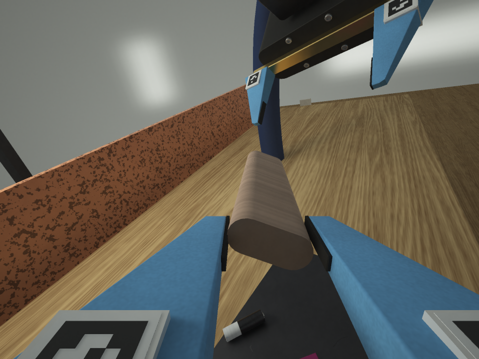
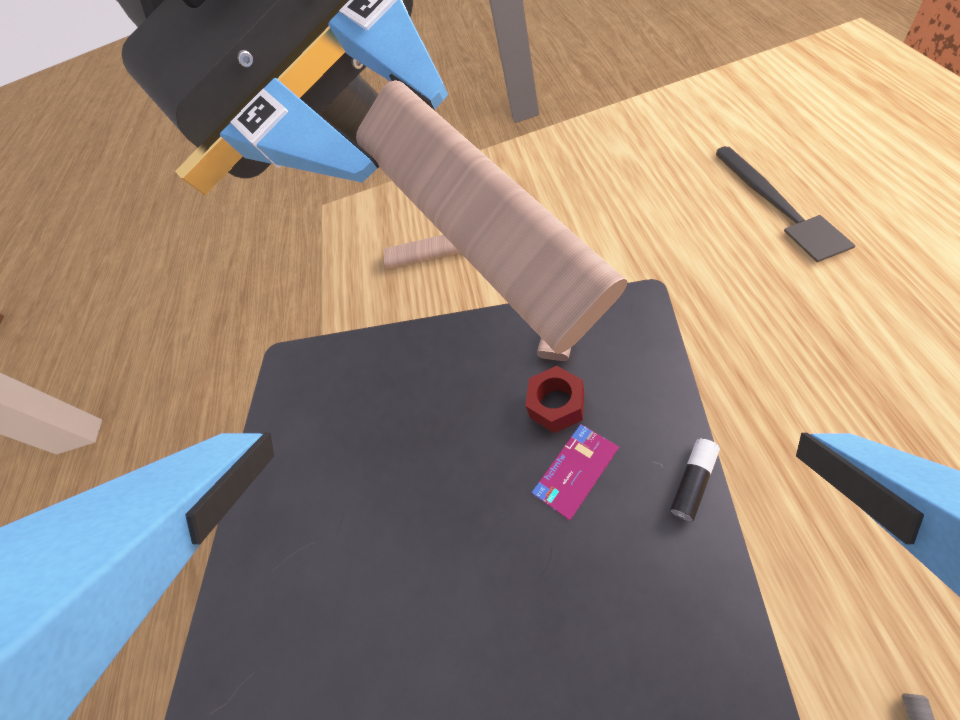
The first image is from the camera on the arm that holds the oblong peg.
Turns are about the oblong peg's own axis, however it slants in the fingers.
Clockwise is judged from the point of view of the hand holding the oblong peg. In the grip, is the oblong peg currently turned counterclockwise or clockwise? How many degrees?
19 degrees clockwise
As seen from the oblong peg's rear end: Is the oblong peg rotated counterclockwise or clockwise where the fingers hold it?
clockwise
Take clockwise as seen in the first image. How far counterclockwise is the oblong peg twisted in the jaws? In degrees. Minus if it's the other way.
-19
